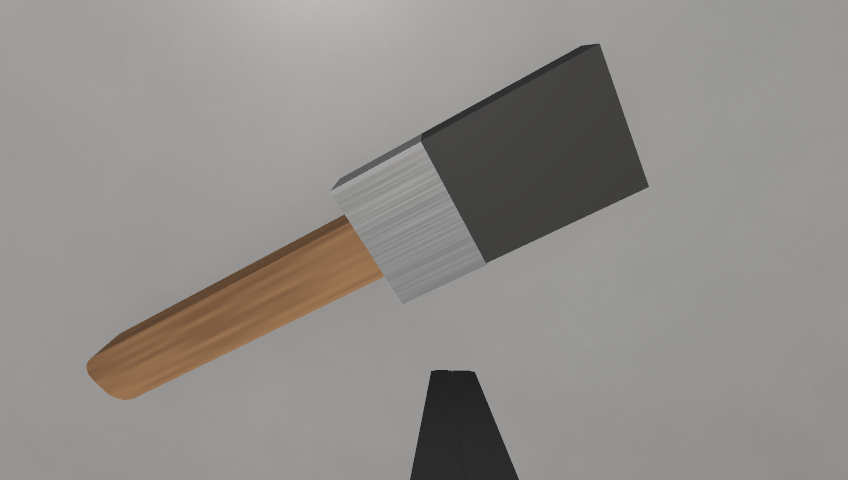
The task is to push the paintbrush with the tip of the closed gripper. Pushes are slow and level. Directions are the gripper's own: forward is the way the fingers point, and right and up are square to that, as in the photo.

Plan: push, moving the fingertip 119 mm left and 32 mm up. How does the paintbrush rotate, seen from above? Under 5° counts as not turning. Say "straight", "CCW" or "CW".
CW
